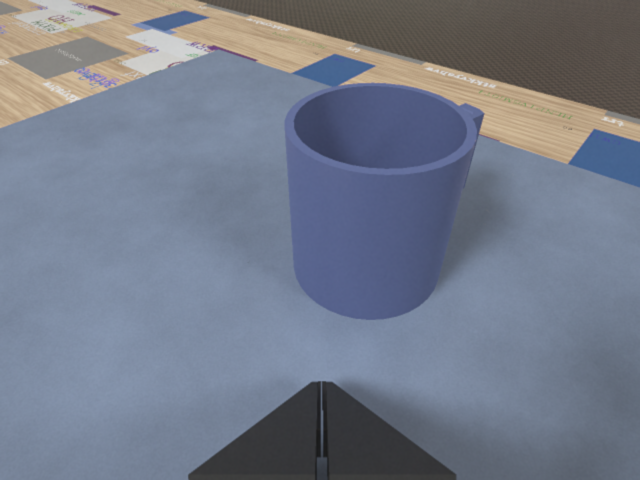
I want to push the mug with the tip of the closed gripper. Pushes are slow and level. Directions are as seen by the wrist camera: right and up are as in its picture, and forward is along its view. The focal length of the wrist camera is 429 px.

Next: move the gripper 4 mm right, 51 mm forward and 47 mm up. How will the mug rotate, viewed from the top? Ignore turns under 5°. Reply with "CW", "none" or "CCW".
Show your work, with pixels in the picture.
The push goes from (321, 392) to (330, 253).
In the picture, it goes mostly up.
The center of mass is at (380, 205). Projected to the push's height, it's at (376, 238).
The push's line passes left of the center of mass.
Pushing up, left of the center of mass, turns it clockwise.
Answer: CW

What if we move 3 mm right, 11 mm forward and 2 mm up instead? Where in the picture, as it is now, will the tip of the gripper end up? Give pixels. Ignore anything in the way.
(330, 376)
